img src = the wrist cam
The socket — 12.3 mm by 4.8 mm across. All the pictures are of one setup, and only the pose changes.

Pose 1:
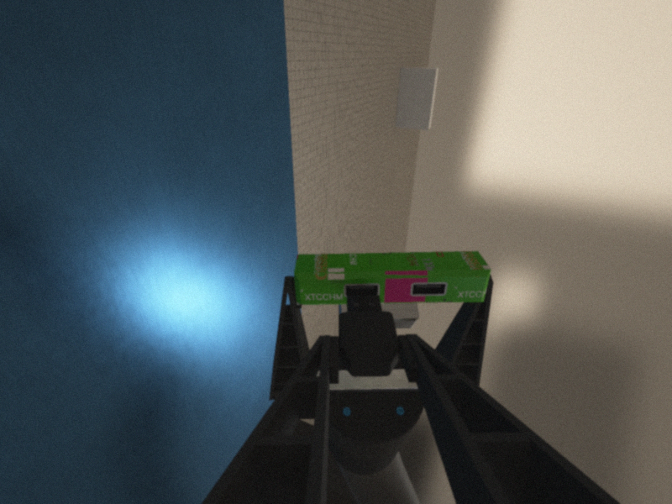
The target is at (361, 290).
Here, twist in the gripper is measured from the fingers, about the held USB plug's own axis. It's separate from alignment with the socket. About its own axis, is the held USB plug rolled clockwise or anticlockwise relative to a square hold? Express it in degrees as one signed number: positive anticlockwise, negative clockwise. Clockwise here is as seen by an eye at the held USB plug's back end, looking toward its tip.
0

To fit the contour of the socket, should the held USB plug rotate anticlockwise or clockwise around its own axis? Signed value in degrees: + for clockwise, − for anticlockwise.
0

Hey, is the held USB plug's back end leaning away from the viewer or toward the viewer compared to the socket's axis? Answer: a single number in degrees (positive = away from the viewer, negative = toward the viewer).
0
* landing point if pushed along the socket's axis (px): (361, 290)

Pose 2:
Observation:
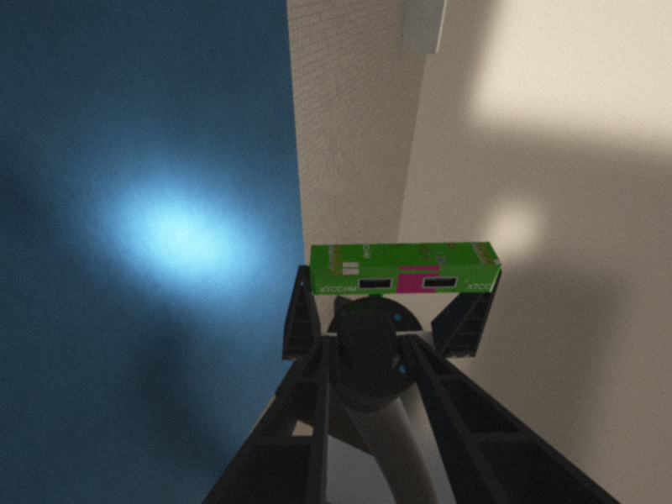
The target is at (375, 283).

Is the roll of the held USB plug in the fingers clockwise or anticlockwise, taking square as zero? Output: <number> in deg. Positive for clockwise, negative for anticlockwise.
-1

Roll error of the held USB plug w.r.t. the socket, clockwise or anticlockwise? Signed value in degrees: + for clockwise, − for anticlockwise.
0

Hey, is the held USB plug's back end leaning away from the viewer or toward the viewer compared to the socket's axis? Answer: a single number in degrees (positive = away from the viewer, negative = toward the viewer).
-20
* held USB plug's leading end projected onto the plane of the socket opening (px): (357, 285)

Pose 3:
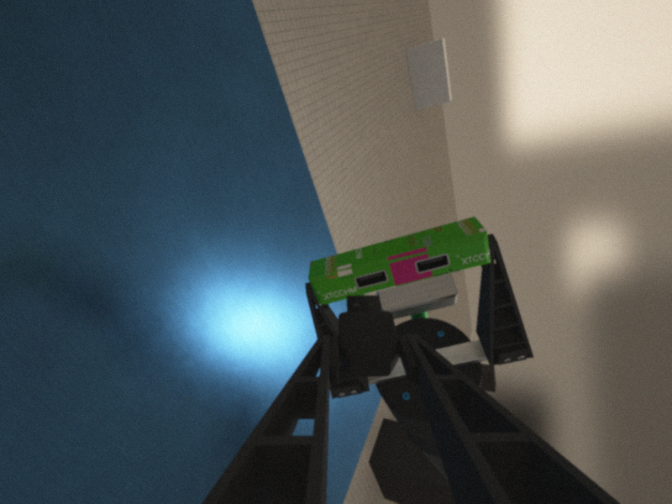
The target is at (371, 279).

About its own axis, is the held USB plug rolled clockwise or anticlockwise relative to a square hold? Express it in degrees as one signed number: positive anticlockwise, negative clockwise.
0

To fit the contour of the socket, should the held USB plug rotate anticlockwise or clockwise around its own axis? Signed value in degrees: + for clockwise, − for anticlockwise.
-17

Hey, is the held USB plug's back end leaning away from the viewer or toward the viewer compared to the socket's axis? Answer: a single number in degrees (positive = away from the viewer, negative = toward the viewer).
1
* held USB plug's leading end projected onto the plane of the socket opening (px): (360, 273)

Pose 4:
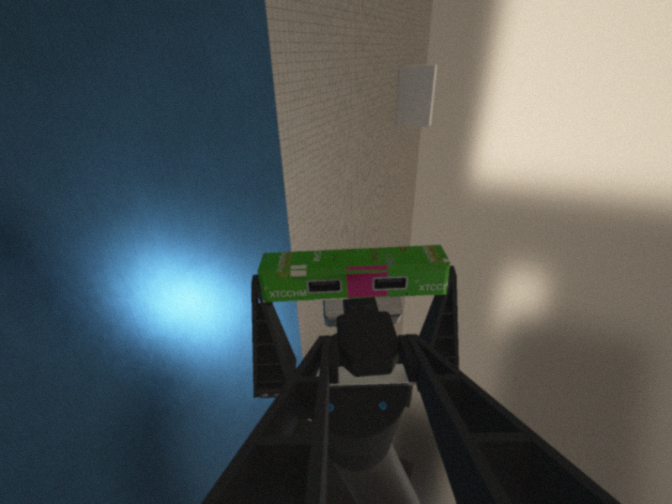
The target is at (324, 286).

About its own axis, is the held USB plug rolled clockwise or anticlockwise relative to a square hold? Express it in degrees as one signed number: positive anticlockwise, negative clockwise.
2

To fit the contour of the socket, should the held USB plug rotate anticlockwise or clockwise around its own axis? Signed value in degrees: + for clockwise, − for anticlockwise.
0

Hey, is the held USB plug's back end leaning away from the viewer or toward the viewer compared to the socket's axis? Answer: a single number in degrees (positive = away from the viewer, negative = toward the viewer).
-3
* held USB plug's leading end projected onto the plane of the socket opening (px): (357, 288)

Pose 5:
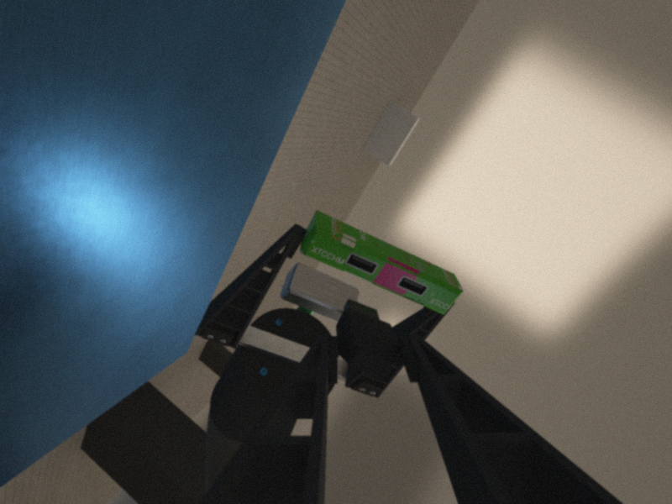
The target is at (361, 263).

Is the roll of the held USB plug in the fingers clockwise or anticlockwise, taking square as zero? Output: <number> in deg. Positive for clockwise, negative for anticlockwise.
25

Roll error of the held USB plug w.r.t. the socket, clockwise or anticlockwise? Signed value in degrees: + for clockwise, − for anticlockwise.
-2

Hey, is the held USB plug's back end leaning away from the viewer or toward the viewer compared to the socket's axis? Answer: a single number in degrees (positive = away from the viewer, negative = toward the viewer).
-9
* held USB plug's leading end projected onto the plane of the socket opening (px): (356, 273)
